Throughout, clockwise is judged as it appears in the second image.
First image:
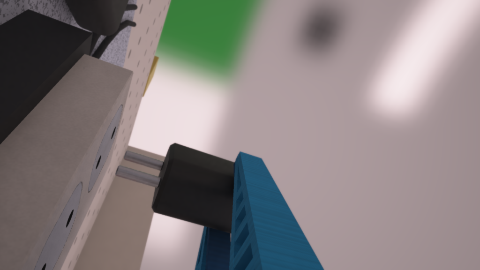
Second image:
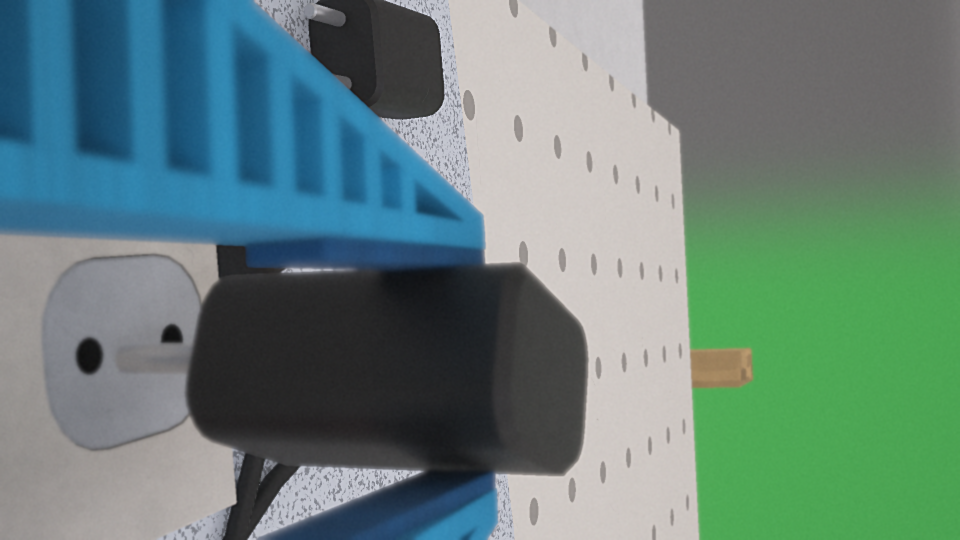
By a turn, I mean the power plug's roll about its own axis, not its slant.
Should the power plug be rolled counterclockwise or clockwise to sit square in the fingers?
Counterclockwise
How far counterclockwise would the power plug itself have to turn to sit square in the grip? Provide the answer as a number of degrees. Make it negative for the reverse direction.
19
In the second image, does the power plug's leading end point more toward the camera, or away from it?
Away
